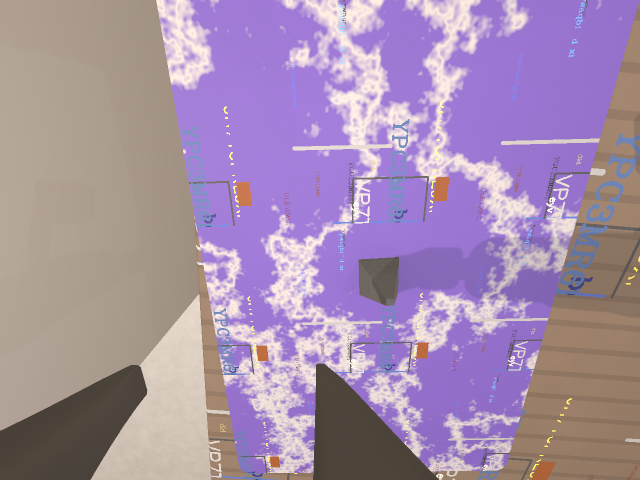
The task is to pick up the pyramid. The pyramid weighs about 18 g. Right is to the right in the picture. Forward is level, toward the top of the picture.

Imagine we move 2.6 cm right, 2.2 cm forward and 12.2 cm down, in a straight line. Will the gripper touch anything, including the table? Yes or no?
No

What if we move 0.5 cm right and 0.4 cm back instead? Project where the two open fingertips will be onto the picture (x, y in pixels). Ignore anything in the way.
(158, 386) and (328, 385)

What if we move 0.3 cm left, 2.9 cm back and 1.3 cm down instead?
(166, 405) and (309, 404)

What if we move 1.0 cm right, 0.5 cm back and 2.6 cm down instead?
(199, 343) and (338, 343)

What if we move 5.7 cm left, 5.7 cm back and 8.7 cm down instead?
(154, 345) and (243, 344)

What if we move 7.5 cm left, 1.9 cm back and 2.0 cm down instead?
(23, 375) and (163, 374)

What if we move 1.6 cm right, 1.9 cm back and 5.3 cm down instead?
(232, 332) and (345, 331)

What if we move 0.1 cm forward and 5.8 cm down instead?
(203, 298) and (318, 297)
